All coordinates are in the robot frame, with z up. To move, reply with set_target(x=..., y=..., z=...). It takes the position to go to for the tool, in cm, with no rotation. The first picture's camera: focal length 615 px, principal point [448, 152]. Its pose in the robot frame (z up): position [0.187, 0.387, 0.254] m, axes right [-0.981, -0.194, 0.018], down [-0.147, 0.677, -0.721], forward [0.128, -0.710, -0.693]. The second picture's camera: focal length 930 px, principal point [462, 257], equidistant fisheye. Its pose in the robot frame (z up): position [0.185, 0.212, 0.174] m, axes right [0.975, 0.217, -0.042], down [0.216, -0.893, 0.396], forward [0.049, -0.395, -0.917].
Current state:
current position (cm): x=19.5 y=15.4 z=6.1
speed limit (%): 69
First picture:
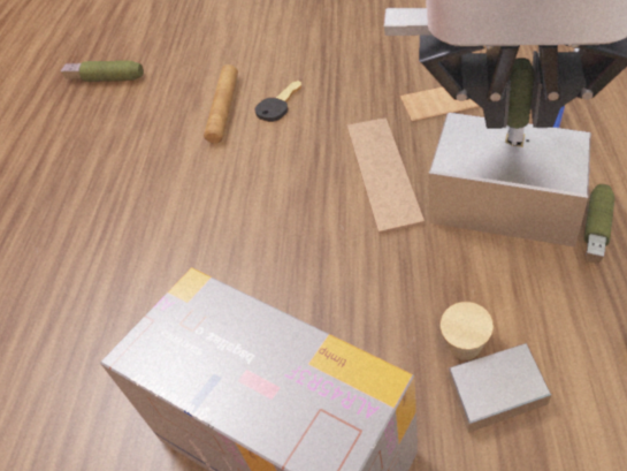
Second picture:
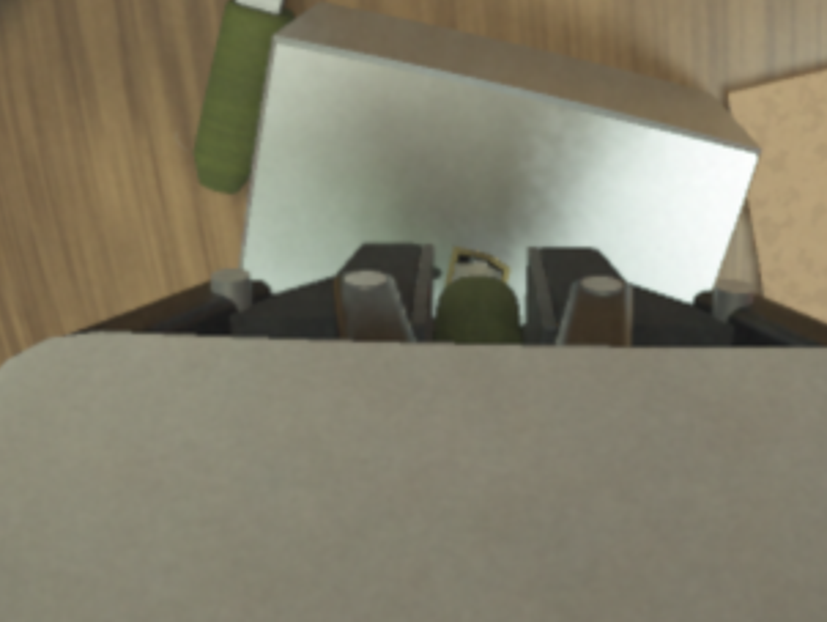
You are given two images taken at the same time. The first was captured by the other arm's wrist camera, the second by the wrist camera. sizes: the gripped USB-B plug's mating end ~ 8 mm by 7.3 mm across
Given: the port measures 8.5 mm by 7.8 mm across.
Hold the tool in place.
set_target(x=19.5, y=15.4, z=6.1)

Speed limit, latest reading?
69%
